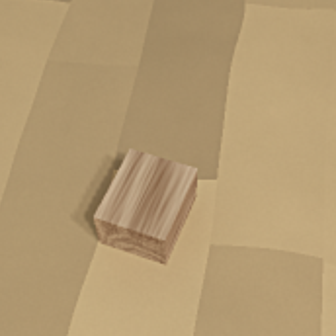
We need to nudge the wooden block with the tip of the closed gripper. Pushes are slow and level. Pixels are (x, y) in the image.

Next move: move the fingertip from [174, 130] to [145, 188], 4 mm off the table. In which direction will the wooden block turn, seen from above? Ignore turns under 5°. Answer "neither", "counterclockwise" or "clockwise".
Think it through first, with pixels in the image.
In the image, it goes mostly down.
The center of mass is at [147, 206]. Projected to the push's height, it's at [148, 211].
The push's line passes left of the center of mass.
Pushing down, left of the center of mass, turns it counterclockwise.
Answer: counterclockwise
